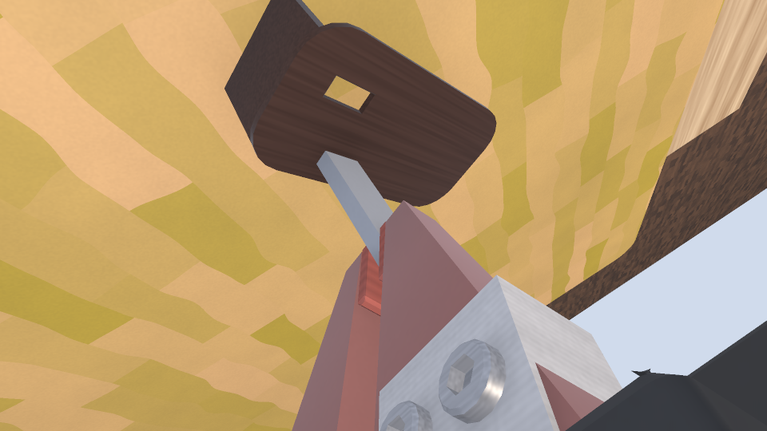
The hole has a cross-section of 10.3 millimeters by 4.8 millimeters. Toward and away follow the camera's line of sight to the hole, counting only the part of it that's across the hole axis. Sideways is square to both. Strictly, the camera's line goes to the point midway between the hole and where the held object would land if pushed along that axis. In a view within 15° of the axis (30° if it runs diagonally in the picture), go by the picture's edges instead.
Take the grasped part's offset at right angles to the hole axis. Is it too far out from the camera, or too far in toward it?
Too far out from the camera, 11.7 mm.
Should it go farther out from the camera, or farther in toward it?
Farther in toward the camera, 11.7 mm.
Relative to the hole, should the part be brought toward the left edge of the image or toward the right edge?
It should be brought toward the right edge.
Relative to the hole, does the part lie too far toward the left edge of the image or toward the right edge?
It lies too far toward the left edge.
